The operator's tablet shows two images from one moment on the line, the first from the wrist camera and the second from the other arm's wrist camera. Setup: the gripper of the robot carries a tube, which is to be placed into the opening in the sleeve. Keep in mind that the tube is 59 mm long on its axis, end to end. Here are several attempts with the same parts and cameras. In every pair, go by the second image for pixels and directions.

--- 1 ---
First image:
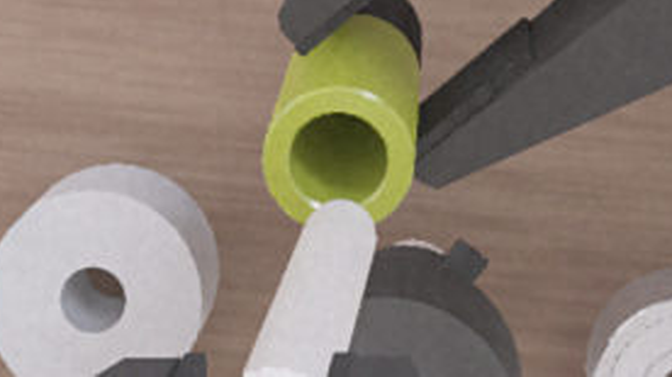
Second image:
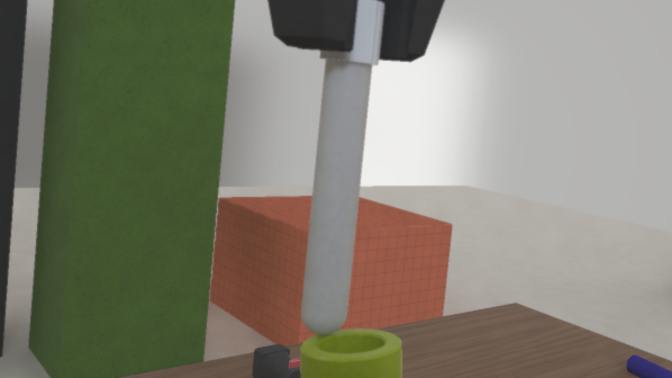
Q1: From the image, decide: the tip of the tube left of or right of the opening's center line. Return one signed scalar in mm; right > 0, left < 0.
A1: -5.1
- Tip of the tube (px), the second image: (322, 333)
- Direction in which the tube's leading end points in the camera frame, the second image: [-0.11, 0.99, 0.06]

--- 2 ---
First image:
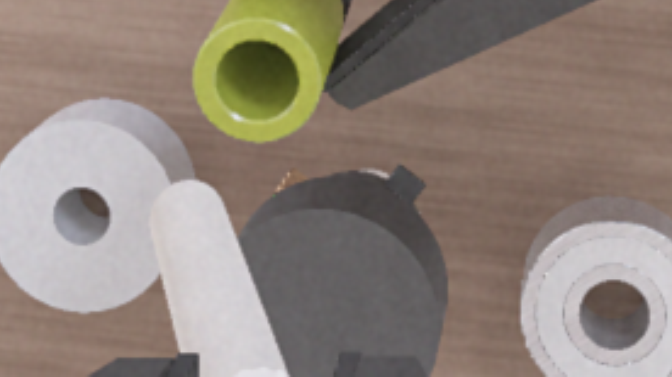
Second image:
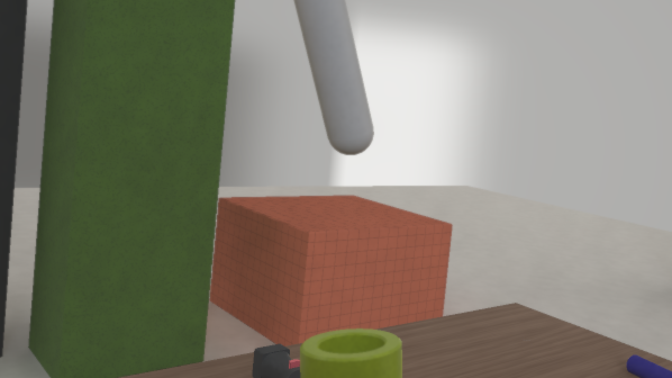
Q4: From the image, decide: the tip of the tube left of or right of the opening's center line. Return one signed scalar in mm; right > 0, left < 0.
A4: 0.8
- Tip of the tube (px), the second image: (355, 153)
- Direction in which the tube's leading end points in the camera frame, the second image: [0.17, 0.94, 0.30]

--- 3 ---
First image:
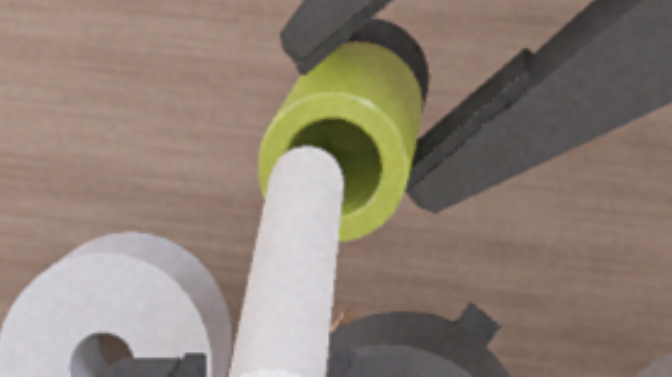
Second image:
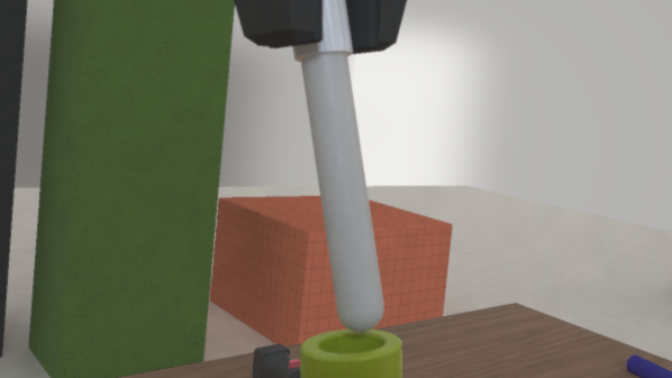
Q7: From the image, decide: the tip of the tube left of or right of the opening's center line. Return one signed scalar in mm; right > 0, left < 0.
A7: 2.1
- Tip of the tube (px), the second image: (364, 330)
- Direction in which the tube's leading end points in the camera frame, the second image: [0.15, 0.99, -0.01]

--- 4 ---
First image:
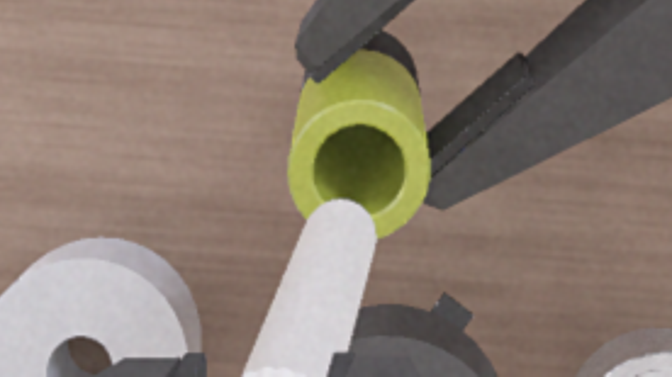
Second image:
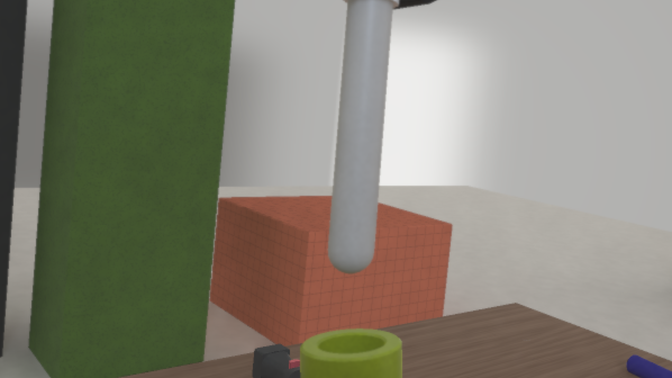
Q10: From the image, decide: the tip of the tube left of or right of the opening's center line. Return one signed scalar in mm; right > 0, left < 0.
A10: -0.4
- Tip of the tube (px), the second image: (349, 273)
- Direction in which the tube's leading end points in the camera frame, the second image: [-0.07, 1.00, -0.05]

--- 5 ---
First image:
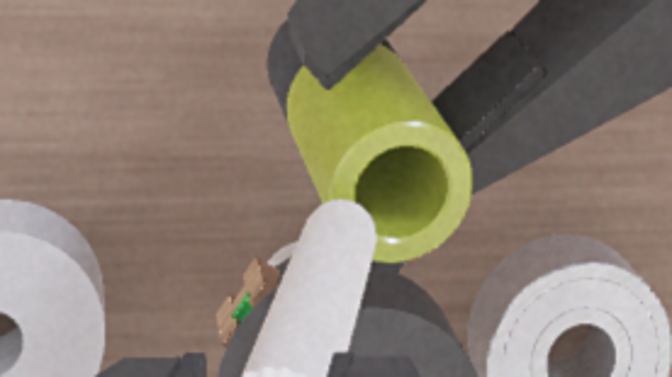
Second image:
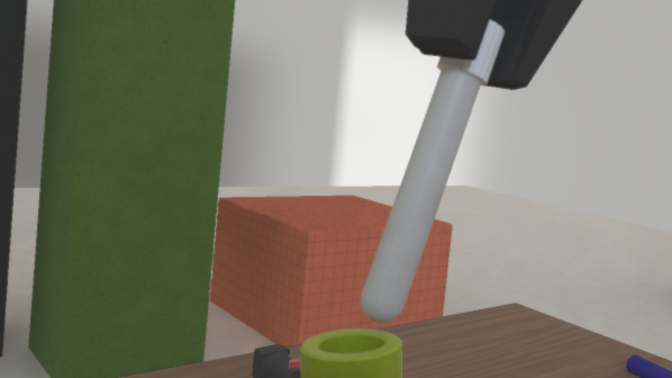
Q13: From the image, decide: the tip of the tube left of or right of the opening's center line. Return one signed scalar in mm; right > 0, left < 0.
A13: 4.2
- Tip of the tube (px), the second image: (375, 321)
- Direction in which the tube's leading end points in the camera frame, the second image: [-0.32, 0.94, -0.13]

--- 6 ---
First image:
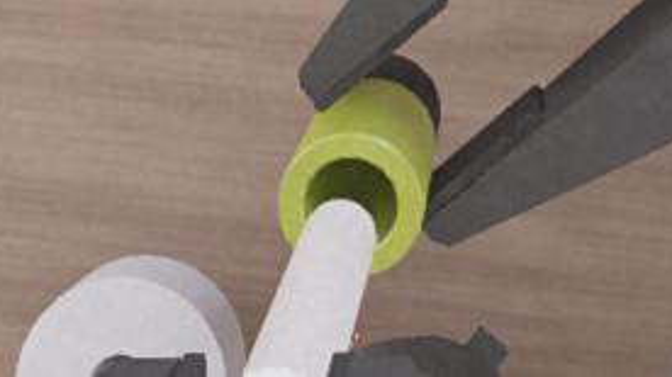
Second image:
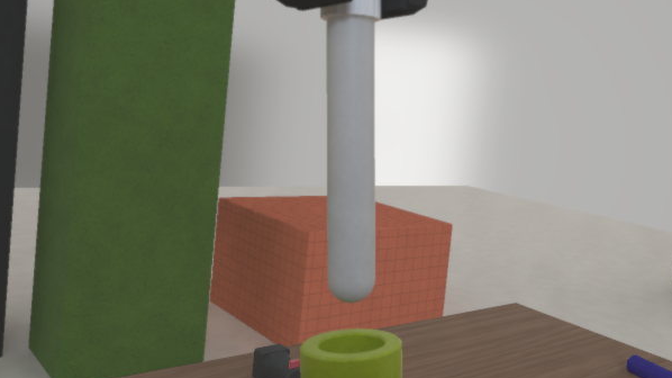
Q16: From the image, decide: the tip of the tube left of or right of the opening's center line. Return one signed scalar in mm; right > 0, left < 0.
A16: 0.0
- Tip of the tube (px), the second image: (351, 302)
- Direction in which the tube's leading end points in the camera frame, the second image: [0.00, 1.00, 0.02]
